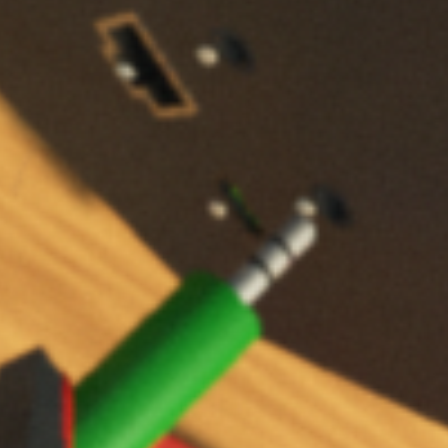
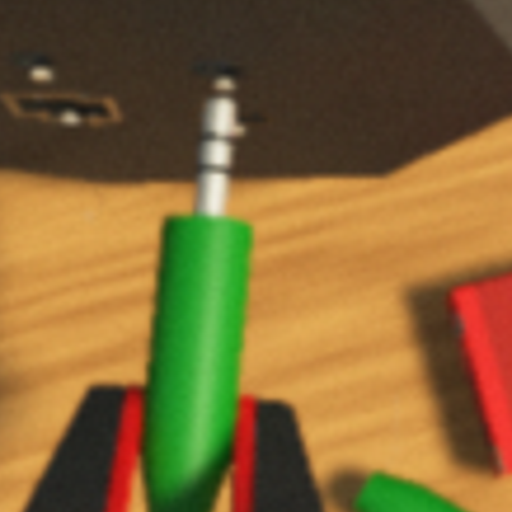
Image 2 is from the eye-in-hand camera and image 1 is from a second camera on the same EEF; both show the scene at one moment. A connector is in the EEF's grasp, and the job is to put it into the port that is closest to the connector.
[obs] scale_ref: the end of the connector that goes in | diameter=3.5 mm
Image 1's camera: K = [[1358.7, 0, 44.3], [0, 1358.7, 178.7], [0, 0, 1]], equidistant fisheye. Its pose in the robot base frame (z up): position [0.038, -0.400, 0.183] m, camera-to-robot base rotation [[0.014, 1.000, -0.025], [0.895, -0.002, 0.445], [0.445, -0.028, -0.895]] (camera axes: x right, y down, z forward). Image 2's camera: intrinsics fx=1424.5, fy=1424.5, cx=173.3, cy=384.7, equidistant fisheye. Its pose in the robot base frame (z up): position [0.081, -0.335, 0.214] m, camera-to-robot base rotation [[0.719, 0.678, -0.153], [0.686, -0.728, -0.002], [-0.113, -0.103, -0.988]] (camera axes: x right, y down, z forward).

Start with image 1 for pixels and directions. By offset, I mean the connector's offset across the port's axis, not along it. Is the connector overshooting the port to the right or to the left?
left

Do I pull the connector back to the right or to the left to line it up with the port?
right

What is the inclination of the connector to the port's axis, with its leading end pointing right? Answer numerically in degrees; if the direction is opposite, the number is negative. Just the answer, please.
0
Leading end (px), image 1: [305, 223]
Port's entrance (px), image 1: [332, 206]
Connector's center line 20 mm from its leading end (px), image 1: [186, 344]
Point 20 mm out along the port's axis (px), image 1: [215, 326]
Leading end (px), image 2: [220, 100]
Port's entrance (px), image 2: [219, 70]
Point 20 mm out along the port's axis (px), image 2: [201, 247]
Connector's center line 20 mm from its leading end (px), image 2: [202, 277]
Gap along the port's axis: 2.8 mm
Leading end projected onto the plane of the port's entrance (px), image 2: [222, 77]
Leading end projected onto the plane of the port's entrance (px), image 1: [320, 207]

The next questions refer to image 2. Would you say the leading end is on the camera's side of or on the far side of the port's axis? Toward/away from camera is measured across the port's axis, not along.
Far side

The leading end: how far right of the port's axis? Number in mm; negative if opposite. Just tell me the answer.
+0.4
